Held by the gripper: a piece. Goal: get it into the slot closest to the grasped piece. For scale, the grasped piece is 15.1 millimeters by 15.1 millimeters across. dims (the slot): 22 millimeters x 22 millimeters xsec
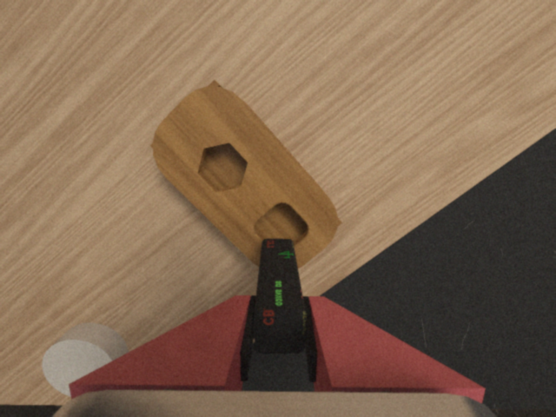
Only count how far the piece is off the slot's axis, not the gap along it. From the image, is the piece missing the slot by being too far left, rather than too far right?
Yes
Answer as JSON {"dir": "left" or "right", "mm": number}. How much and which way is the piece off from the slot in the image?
{"dir": "left", "mm": 2.2}
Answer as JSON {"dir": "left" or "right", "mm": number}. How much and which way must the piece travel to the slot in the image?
{"dir": "right", "mm": 2.2}
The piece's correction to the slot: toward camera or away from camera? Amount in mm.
Toward camera, 10.3 mm.
